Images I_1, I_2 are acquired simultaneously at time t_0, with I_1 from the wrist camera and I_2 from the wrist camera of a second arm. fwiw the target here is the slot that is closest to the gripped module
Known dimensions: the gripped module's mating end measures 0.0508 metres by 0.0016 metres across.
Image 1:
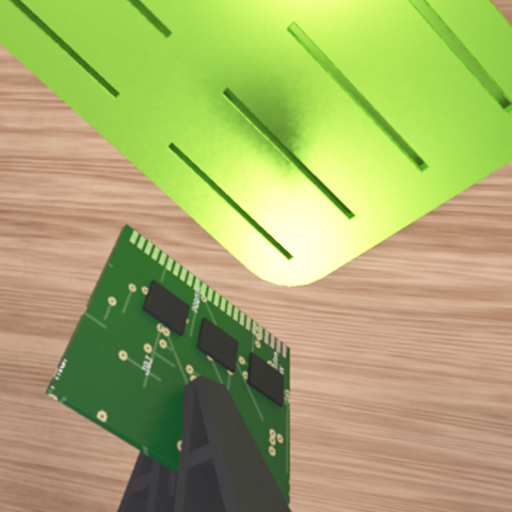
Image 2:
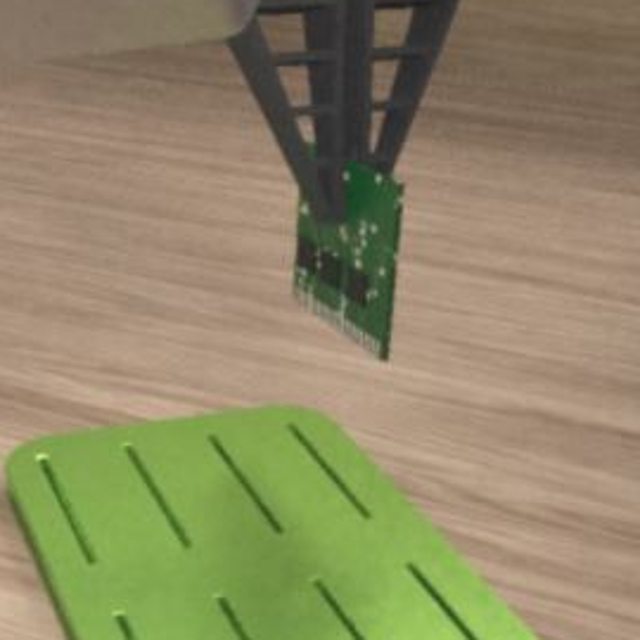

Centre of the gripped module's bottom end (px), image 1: x=211, y=290
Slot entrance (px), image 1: x=232, y=203
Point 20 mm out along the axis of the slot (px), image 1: x=220, y=241
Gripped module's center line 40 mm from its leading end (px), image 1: x=177, y=468
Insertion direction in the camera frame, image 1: [0.22, -0.48, 0.85]
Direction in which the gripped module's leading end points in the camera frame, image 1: [0.17, -0.55, 0.82]
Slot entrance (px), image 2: x=326, y=467
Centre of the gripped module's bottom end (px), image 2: x=337, y=328
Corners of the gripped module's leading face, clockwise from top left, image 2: x=293, y=299, x=298, y=299, x=387, y=360, x=381, y=361
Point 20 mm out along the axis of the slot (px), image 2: x=332, y=397
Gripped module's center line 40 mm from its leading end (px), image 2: x=349, y=162
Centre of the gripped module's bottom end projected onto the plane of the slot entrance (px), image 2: x=324, y=464
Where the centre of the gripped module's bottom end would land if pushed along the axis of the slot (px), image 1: x=235, y=206
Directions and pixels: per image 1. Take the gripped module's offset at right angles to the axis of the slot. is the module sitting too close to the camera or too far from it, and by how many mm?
too far from the camera, 0.6 mm
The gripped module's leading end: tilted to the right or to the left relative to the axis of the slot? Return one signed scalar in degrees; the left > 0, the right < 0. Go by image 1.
4
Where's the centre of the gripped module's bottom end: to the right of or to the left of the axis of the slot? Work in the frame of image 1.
Right
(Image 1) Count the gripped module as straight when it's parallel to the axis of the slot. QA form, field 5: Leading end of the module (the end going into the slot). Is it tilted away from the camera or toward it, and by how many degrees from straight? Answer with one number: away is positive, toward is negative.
-4°
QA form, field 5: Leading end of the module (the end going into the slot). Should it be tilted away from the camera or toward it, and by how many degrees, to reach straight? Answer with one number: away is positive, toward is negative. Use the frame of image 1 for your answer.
4°
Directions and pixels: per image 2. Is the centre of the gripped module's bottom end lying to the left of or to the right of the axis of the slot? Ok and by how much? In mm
Left, 0.6 mm
